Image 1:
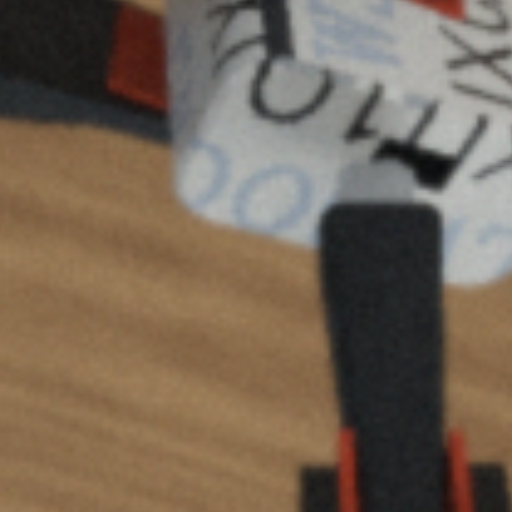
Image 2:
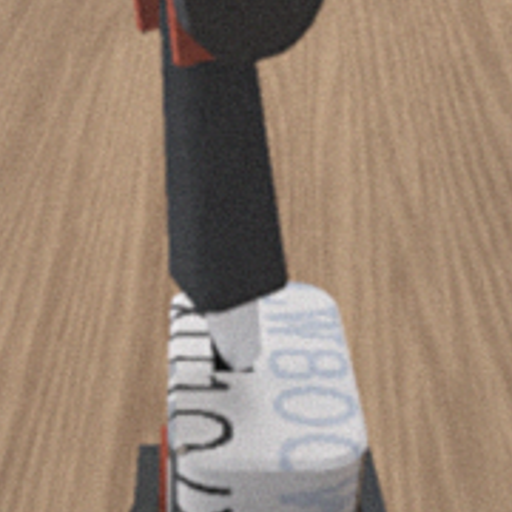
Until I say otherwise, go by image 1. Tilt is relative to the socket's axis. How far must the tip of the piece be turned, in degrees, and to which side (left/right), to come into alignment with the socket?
3 degrees, left
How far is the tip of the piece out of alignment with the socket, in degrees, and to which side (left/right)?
3 degrees, right
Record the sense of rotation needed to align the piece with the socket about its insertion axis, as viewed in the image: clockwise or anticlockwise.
clockwise
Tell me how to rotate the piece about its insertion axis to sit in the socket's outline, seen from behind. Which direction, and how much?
Clockwise, 25 degrees
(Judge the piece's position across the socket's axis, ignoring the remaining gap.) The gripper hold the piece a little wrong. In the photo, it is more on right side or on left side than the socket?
Left side
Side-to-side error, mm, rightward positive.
-3.3 mm
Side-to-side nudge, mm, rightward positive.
3.3 mm
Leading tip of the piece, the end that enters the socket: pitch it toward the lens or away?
Toward the lens
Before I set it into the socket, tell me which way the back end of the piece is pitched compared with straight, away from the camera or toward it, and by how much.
Toward the camera by 9°
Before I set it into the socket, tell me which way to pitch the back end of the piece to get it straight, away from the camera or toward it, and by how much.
Away from the camera by 9°
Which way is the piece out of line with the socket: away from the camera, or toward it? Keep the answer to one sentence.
It is out of line toward the camera.
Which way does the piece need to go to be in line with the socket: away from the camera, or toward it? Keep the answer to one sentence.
It needs to go away from the camera.
